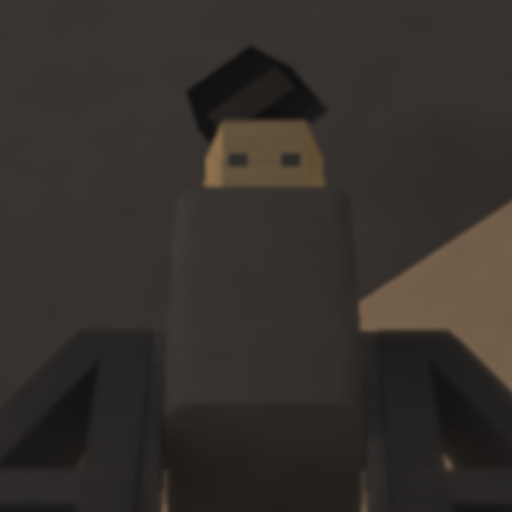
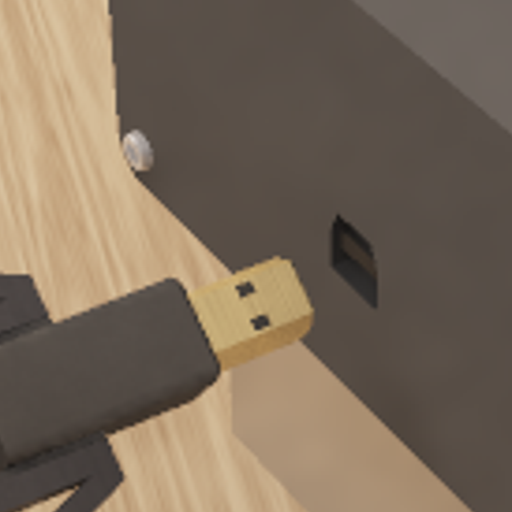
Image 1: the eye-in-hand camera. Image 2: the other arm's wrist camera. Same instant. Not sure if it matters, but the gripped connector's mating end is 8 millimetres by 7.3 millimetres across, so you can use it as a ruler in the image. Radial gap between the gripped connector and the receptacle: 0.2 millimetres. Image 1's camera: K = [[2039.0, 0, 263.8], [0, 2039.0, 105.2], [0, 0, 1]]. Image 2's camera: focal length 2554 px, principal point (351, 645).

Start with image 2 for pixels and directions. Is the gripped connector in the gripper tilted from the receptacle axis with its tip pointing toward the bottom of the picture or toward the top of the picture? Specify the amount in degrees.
Down, 1°

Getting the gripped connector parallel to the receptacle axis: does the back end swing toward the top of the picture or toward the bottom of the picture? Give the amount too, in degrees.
Down, 1°

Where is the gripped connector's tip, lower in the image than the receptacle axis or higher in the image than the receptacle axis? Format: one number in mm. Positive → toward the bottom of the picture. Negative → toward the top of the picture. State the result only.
1

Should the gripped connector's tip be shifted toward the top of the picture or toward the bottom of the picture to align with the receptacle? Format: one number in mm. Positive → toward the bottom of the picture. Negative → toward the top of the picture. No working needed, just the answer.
-1

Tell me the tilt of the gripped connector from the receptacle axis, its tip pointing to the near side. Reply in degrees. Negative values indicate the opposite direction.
2

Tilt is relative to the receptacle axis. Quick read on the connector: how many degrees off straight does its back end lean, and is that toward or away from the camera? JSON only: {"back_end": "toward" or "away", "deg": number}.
{"back_end": "away", "deg": 2}

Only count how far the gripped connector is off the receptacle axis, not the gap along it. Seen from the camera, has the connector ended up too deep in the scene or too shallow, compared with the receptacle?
Too deep

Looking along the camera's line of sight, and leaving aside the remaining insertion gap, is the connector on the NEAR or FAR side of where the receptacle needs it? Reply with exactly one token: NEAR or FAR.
FAR

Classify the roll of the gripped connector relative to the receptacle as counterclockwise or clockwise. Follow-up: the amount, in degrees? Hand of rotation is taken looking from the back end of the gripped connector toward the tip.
Clockwise, 38°

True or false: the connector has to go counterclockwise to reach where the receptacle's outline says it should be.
True.
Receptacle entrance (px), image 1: (250, 106)
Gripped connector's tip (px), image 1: (264, 165)
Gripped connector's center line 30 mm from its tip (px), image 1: (264, 431)
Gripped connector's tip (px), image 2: (292, 295)
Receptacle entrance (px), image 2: (353, 259)
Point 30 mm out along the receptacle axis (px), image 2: (94, 370)
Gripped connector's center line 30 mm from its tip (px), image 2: (21, 404)
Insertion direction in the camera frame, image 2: [0.83, -0.42, 0.38]
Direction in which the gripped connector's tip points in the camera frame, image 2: [0.85, -0.40, 0.36]
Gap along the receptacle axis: 7 mm
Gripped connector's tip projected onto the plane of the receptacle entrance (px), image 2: (354, 268)
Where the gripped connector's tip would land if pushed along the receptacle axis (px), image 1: (261, 116)

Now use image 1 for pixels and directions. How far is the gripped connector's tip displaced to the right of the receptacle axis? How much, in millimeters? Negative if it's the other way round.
1
